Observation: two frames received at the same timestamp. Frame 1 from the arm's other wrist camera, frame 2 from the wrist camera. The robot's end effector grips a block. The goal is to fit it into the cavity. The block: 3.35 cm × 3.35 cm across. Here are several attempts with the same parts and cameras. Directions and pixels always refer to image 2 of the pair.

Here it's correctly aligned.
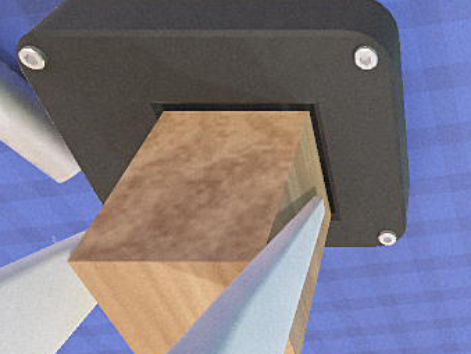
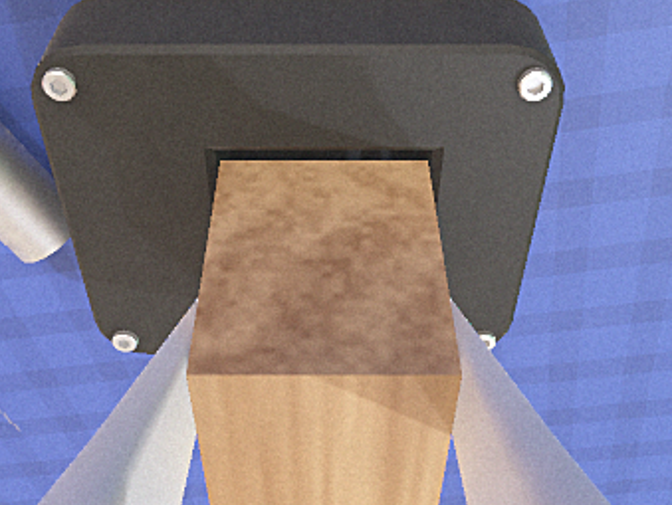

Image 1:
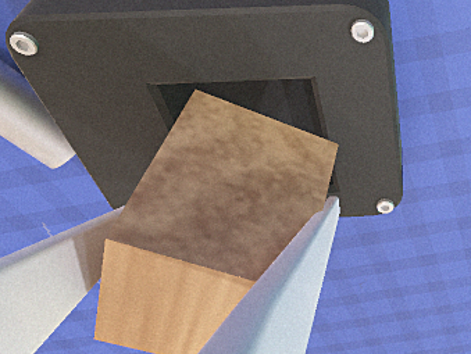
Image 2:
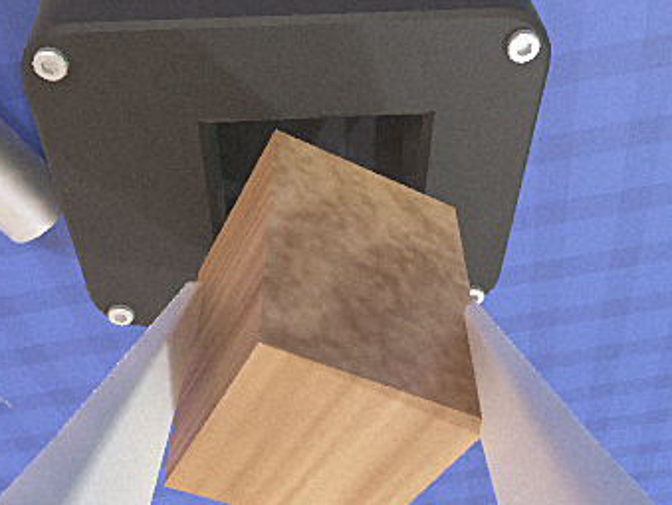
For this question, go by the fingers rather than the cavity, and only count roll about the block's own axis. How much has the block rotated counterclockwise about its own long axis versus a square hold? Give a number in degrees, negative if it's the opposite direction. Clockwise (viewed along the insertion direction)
-27
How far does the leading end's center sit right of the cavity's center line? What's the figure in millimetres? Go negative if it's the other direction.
0.2
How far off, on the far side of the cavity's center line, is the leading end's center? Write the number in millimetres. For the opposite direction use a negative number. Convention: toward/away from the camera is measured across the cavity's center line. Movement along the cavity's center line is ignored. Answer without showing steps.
2.6
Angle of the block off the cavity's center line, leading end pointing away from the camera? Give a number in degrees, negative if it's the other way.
4
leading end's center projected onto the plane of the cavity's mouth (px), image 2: (319, 217)
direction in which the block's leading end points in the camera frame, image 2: [0.00, -0.70, 0.71]

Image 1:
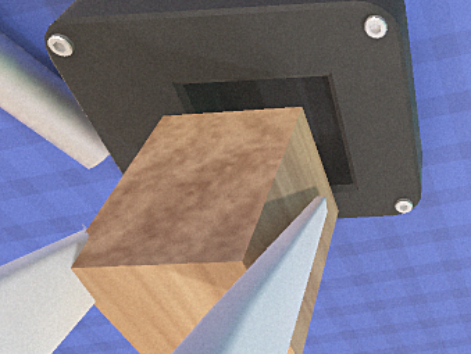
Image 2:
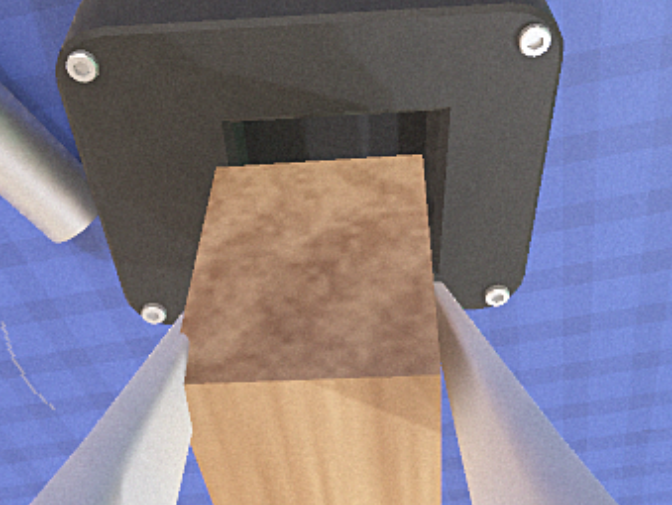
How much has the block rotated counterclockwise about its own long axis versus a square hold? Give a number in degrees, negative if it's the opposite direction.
6
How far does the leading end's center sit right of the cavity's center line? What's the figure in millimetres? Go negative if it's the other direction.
-2.4
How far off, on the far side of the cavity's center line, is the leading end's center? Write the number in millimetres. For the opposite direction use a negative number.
0.3
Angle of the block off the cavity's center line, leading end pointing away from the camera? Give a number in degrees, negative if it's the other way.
0
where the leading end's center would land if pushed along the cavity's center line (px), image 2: (326, 206)
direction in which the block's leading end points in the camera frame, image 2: [0.04, -0.71, 0.70]

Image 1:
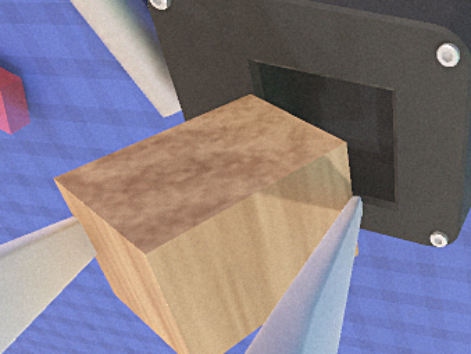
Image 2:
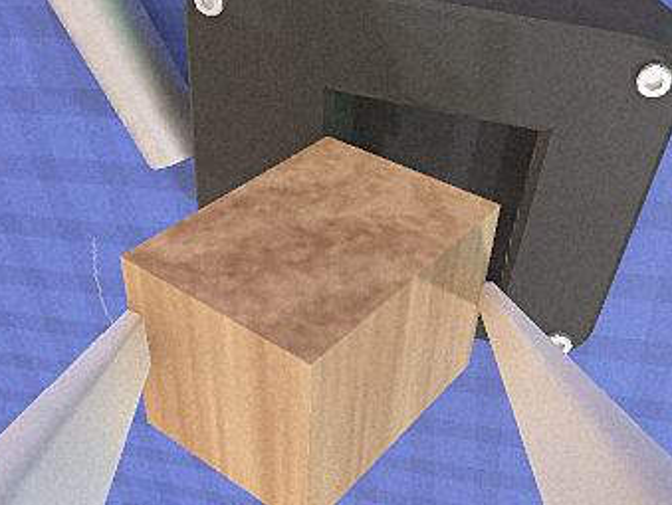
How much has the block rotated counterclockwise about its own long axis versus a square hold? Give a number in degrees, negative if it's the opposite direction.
-2
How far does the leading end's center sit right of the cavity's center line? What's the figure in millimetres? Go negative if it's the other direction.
-0.2
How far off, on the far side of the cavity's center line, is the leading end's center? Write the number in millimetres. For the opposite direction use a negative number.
3.7
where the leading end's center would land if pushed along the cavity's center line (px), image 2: (413, 216)
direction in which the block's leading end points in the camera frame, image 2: [0.62, -0.49, 0.61]

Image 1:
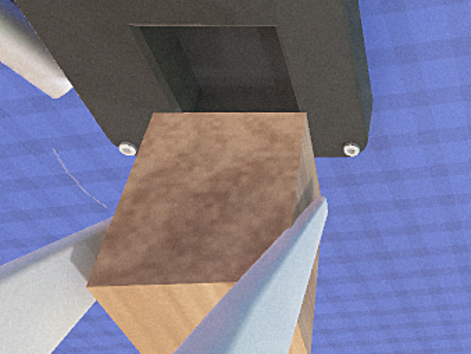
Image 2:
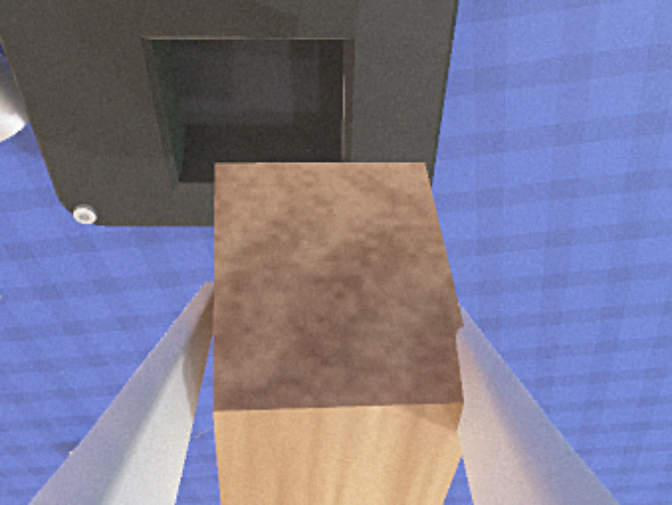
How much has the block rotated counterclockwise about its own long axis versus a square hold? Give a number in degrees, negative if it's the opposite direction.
-3
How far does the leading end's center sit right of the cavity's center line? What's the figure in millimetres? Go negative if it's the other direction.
12.3
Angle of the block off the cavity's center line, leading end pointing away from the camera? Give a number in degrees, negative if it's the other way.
2
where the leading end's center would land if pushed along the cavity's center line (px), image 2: (317, 124)
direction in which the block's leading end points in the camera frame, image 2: [-0.08, -0.78, 0.63]
